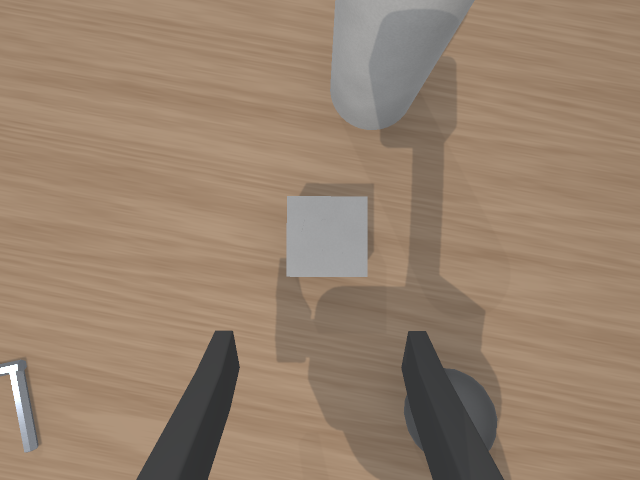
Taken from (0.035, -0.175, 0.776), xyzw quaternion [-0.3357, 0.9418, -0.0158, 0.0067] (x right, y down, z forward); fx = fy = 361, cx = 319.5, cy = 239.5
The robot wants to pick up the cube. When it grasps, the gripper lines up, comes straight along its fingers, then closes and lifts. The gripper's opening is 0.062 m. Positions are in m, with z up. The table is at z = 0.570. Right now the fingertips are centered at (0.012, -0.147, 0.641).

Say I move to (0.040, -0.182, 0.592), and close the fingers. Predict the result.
It's held firmly, and lifts cleanly.

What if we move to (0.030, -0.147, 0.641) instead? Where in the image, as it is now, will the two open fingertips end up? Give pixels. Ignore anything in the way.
(199, 319) and (366, 319)

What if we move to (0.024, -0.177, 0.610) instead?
(273, 264) and (408, 264)

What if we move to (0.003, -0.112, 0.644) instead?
(190, 445) and (363, 446)

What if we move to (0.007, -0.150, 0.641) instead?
(251, 353) and (419, 353)

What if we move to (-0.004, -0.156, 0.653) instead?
(282, 371) and (466, 371)

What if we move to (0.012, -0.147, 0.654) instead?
(227, 360) and (413, 361)

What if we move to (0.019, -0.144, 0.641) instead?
(215, 345) and (383, 346)
